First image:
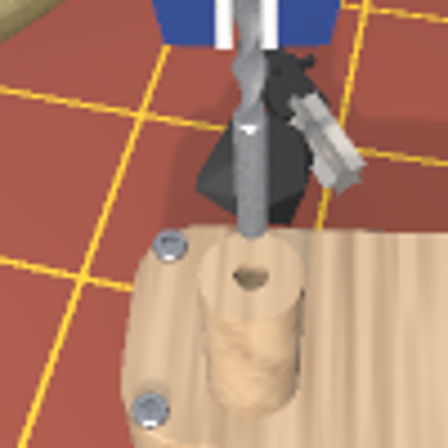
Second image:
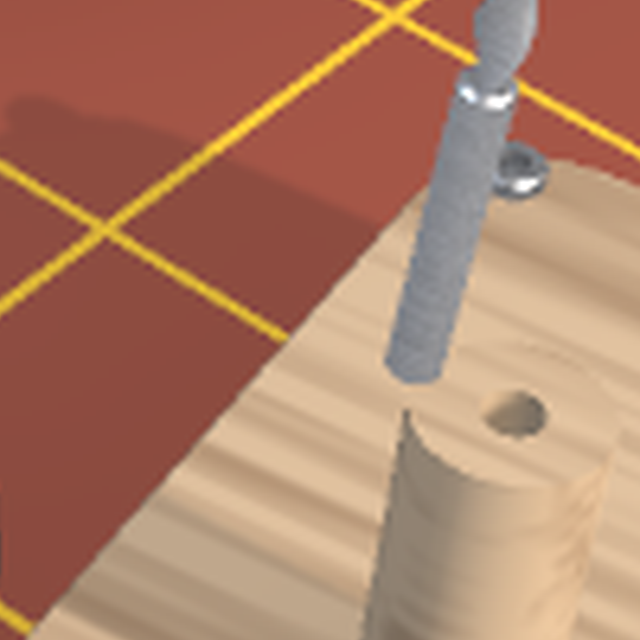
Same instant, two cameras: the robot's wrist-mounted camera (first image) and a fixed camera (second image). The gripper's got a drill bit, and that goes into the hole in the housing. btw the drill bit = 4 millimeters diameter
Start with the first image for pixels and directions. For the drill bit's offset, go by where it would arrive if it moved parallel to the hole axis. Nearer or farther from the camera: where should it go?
nearer
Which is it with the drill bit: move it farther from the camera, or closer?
Move it closer to the camera, 7.6 mm.
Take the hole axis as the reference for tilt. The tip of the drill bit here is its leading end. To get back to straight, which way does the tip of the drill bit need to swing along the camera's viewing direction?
Toward the camera
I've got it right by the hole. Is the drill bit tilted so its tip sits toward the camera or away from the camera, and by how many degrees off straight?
Tip away from the camera, 3.0°
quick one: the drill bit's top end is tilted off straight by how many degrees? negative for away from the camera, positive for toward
+3.0°
